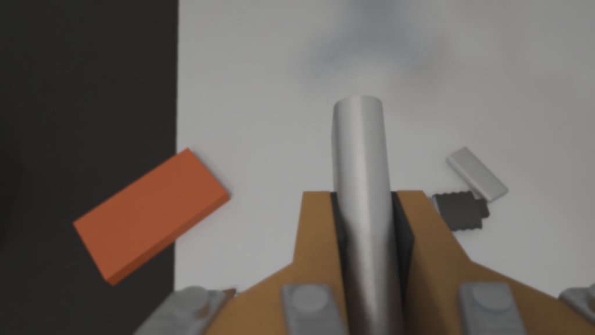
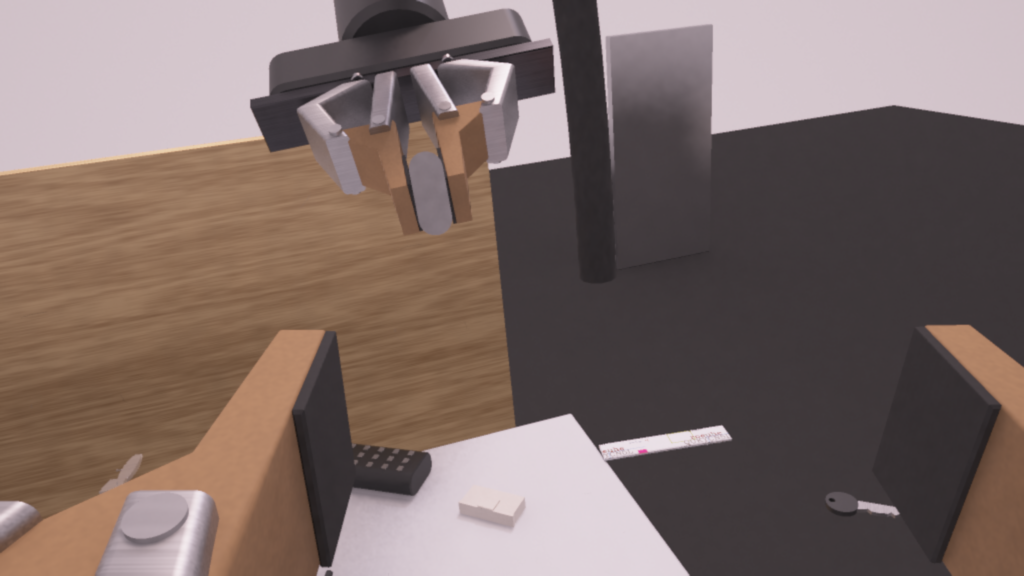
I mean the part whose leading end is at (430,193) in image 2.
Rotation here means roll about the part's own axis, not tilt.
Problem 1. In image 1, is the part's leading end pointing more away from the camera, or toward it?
Away
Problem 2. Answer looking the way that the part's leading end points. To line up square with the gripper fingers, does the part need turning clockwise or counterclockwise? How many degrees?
Clockwise, 2.3°
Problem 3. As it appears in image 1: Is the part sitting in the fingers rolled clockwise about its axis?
No
